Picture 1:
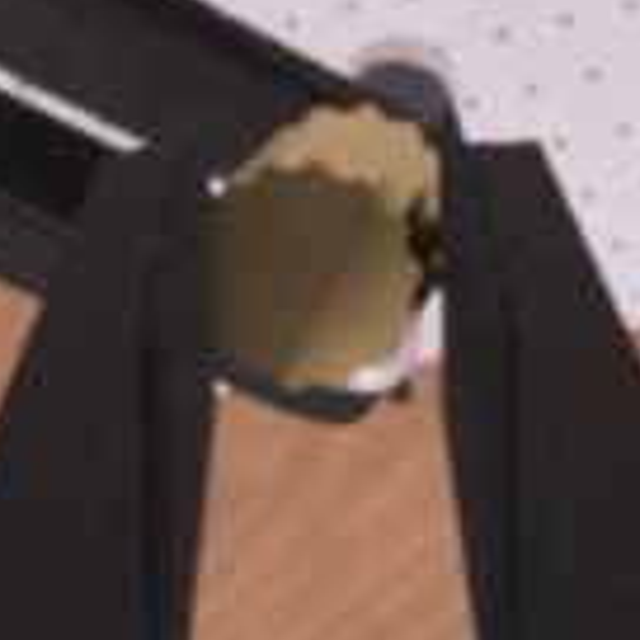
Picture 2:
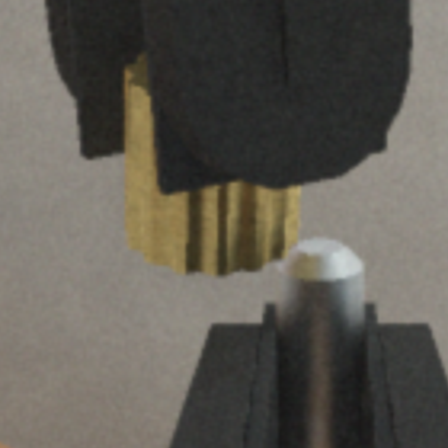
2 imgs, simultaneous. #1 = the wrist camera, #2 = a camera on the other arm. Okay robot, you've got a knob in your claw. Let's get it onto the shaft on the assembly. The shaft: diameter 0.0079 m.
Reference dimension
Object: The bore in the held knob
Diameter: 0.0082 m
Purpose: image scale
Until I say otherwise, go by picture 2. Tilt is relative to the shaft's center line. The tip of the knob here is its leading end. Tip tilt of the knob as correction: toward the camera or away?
As correction, the tip should be tilted 9° toward the camera.
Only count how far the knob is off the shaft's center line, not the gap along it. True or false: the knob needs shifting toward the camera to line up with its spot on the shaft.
False
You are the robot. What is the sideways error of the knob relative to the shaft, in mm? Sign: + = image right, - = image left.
-9.6 mm
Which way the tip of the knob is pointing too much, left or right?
It points too much to the left.
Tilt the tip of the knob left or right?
Right
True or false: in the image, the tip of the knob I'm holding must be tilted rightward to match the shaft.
True
